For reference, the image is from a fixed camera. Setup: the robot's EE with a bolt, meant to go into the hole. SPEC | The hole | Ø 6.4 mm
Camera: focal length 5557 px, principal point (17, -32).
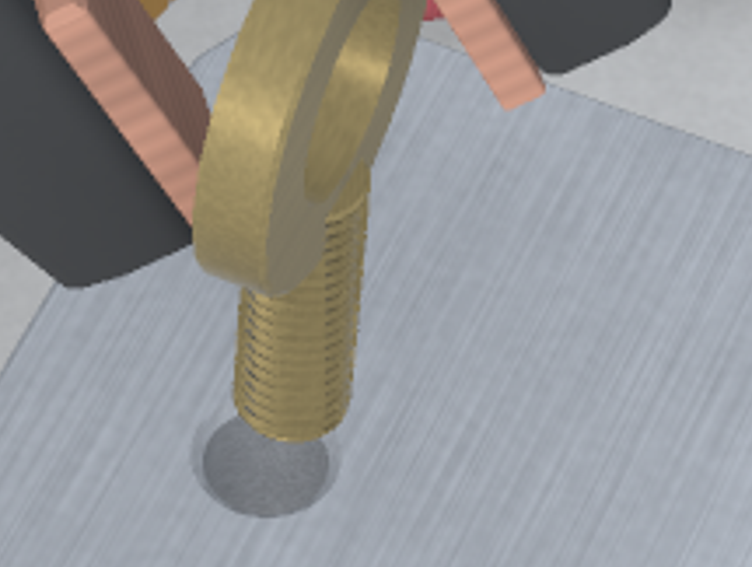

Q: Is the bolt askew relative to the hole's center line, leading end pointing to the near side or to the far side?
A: near side

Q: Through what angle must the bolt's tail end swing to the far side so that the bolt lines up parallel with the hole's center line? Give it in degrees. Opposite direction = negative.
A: -2

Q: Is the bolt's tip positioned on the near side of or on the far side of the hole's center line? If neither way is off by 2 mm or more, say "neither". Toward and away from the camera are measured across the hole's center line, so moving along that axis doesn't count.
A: neither

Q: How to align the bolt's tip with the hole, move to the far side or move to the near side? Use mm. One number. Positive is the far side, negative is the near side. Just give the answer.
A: -0.6

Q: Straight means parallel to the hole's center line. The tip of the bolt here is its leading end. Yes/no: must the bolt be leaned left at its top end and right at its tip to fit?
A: yes

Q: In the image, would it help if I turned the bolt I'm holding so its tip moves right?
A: Yes

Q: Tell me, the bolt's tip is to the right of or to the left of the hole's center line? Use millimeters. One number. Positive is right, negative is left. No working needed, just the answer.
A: 1.2
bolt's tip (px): (291, 398)
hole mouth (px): (265, 455)
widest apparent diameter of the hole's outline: 126 px
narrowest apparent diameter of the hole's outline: 103 px
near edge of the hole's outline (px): (264, 507)
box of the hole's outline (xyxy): [202, 403, 328, 507]
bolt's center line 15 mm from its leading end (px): (307, 206)
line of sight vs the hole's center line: 35°
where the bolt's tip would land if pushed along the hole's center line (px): (289, 446)
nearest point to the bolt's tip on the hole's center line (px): (267, 407)
